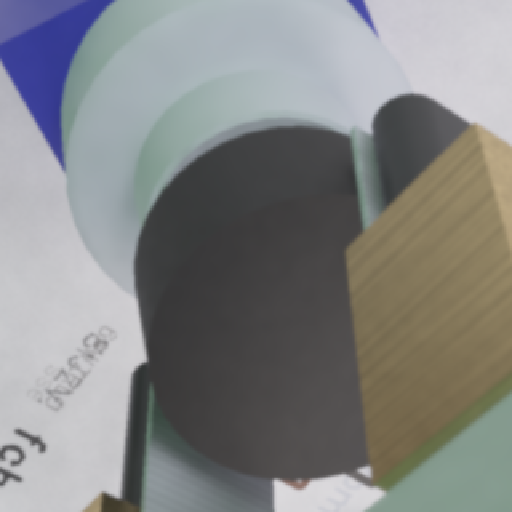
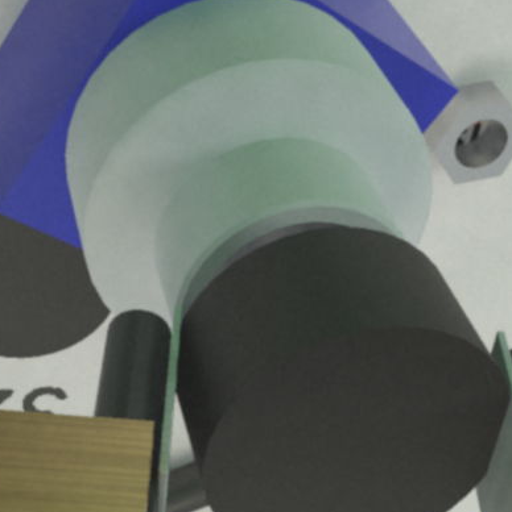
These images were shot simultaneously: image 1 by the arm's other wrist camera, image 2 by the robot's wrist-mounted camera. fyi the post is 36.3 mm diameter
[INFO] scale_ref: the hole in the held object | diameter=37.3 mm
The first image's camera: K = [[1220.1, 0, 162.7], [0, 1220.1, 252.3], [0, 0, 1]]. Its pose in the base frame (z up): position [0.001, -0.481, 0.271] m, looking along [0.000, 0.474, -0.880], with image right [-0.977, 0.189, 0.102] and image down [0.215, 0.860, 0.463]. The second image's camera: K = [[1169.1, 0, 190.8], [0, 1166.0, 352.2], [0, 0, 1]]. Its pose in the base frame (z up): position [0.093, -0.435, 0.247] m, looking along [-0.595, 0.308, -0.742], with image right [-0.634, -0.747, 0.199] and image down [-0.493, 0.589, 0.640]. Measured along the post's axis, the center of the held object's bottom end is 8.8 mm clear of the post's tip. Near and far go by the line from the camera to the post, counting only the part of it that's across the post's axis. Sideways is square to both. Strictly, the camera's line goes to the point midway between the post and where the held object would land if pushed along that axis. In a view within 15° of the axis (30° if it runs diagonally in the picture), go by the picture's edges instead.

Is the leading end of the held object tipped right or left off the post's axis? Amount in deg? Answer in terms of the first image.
0°
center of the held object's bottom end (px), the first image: (281, 264)
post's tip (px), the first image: (271, 232)
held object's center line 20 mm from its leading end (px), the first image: (312, 341)
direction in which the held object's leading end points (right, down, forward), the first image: [-0.10, -0.46, 0.88]
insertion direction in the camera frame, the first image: [-0.10, -0.46, 0.88]
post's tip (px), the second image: (298, 307)
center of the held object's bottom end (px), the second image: (312, 346)
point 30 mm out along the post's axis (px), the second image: (361, 452)
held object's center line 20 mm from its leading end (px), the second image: (356, 445)
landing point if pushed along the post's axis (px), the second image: (295, 307)
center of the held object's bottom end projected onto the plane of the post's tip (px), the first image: (270, 234)
